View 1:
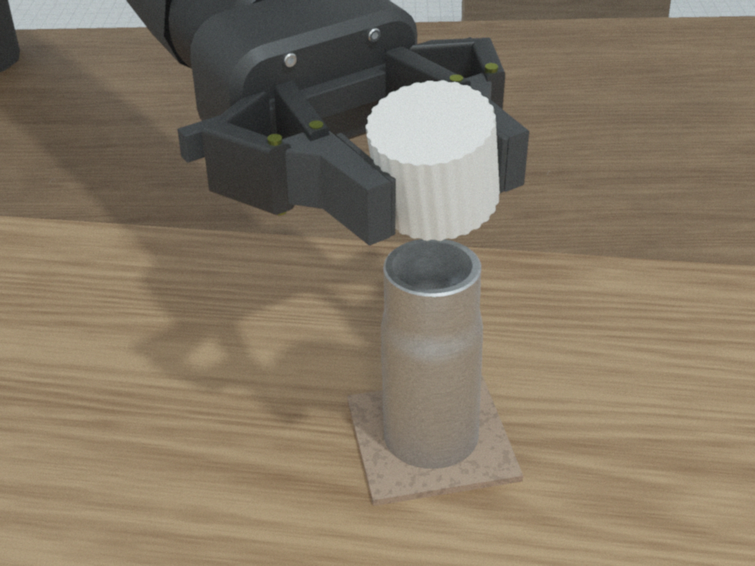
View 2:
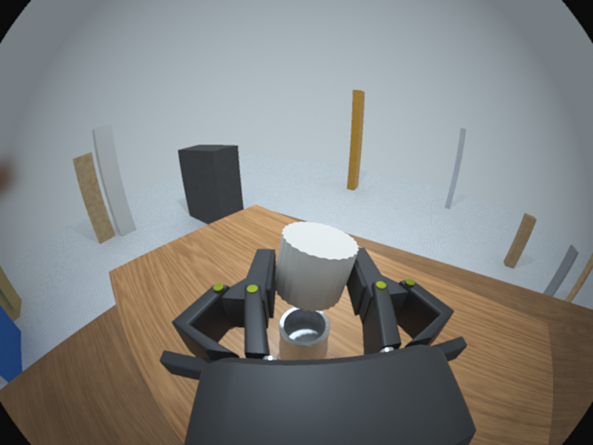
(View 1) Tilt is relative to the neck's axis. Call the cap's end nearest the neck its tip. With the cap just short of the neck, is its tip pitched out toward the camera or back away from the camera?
Back away from the camera
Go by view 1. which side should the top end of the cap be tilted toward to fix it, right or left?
right
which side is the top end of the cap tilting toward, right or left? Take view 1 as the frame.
left
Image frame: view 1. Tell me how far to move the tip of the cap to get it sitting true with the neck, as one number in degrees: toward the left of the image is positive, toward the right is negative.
5.0°
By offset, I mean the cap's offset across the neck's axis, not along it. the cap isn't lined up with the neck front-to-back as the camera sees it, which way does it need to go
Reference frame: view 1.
back, away from the camera
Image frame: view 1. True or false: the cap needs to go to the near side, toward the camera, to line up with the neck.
False
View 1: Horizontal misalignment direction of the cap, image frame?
right
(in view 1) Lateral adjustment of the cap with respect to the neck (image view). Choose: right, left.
Left
